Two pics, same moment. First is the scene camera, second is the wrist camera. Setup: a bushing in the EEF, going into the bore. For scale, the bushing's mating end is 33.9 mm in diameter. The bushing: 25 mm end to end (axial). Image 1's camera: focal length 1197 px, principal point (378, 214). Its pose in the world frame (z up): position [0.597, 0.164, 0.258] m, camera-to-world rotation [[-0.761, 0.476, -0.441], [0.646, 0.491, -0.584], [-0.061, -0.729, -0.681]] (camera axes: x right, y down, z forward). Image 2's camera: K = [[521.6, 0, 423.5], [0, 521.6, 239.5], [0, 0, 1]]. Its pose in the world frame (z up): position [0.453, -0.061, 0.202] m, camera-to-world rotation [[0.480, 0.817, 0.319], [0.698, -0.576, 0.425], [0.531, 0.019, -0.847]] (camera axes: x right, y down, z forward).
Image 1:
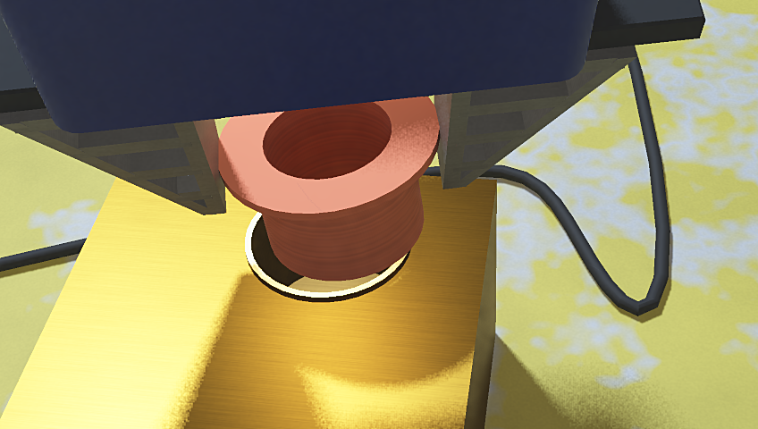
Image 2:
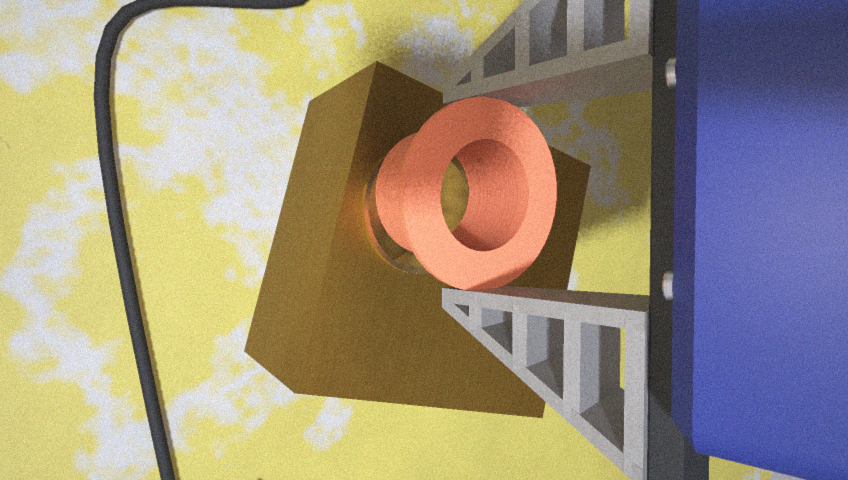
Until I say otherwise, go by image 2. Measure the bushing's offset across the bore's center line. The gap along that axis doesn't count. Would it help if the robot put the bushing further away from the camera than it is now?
No
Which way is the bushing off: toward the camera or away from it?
Away from the camera, 0.8 mm.
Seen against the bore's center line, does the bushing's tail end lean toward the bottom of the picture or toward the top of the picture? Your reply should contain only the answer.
down
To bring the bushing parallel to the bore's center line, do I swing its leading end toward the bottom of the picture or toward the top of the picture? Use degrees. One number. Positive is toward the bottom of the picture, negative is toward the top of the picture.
4
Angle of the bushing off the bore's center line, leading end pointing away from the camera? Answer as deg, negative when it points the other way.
1
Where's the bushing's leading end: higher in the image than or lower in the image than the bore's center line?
higher
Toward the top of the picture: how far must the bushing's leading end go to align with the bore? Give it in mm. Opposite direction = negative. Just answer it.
-4.1
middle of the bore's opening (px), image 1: (328, 235)
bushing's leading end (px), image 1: (346, 224)
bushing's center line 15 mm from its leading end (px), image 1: (335, 172)
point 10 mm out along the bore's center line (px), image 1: (324, 201)
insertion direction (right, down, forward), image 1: [0.06, 0.73, 0.68]
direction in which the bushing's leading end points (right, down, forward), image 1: [0.14, 0.72, 0.68]
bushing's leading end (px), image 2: (430, 193)
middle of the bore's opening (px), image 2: (423, 208)
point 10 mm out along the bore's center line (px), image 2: (443, 207)
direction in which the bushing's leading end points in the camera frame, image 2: [-0.53, -0.10, 0.85]
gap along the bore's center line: 3.2 mm
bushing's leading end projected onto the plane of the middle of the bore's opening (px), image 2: (424, 194)
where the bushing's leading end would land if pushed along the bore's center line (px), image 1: (347, 234)
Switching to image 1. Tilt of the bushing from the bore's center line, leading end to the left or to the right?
right
